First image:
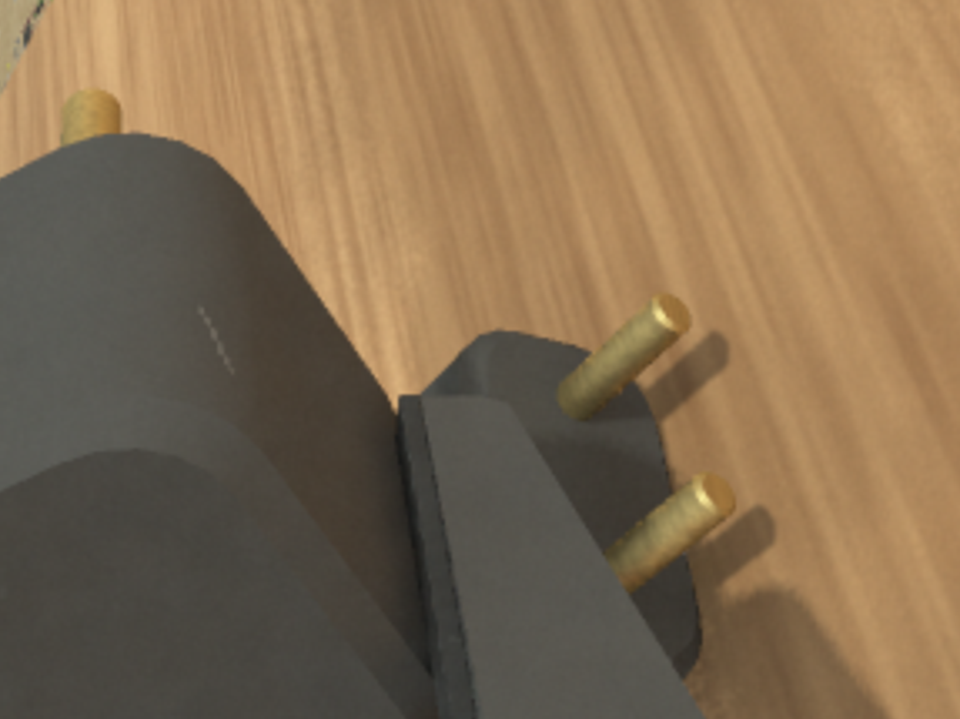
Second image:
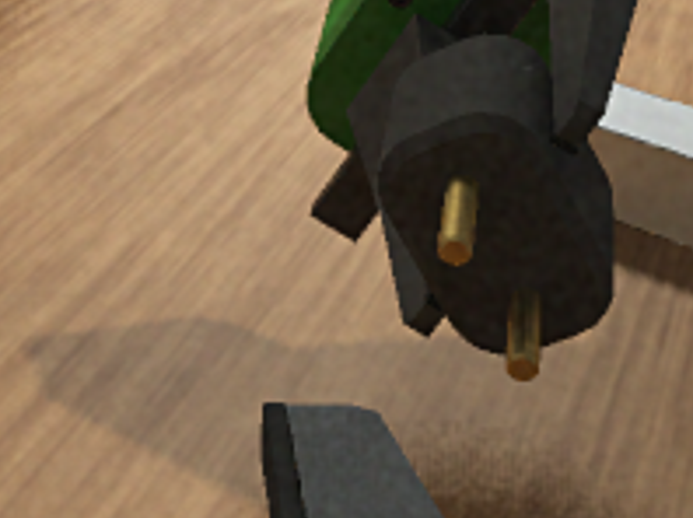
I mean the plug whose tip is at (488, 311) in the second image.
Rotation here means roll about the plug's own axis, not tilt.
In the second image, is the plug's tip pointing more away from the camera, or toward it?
Toward

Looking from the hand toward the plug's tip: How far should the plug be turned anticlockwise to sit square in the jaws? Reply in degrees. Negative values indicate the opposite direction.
-30

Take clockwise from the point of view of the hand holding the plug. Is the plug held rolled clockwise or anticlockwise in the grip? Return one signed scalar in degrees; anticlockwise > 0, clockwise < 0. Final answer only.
30

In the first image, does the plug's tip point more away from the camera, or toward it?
Away

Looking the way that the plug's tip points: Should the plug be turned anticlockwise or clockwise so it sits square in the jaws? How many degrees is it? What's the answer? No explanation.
Clockwise, 30°
